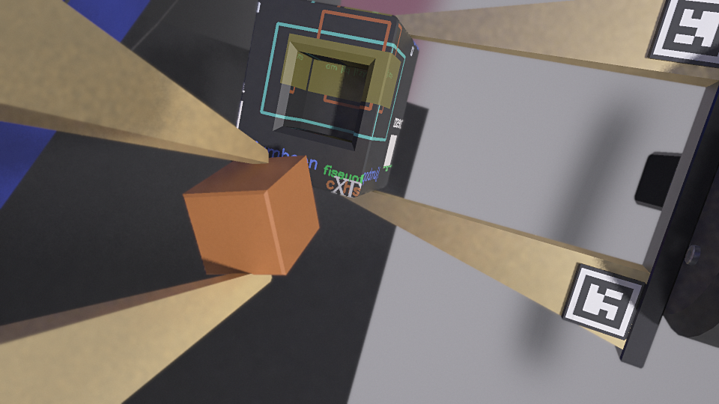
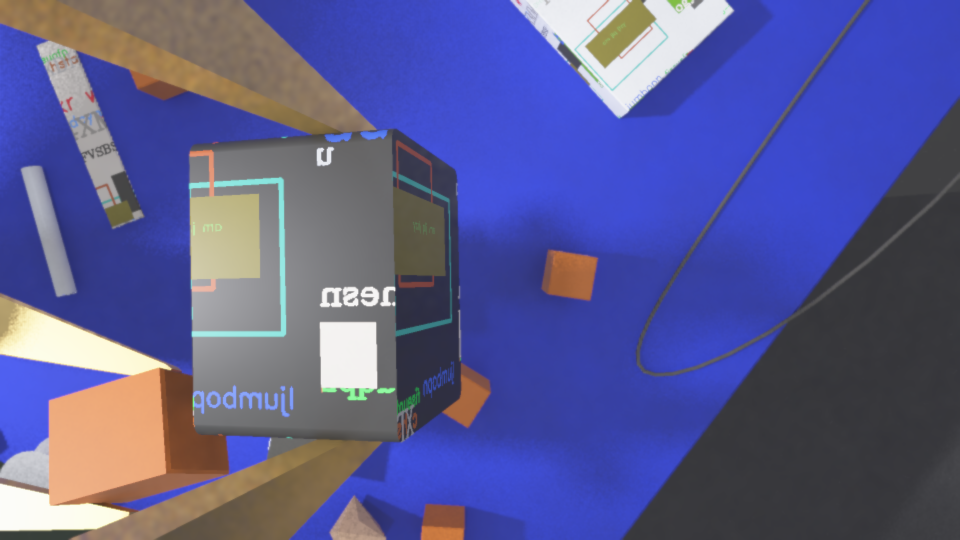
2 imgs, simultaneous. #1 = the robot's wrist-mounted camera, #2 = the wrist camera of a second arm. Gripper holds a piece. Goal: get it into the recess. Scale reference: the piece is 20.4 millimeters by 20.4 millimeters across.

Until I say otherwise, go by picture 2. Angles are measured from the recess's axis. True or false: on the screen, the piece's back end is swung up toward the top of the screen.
False
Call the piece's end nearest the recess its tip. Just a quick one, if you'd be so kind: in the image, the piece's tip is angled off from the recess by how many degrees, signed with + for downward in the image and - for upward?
-16°
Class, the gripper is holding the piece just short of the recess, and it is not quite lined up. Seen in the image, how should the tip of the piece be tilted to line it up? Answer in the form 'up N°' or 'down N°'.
down 16°
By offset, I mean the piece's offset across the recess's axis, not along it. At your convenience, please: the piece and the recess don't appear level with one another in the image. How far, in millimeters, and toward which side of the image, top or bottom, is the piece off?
Toward the bottom, 27.6 mm
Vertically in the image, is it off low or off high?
Low
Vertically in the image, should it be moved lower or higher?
Higher
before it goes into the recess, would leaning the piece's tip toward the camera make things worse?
no
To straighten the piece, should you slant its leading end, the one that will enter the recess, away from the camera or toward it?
toward
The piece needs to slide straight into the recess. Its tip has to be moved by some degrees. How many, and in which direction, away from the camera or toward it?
4 degrees, toward the camera.
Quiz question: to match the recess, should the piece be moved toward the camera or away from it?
Toward it
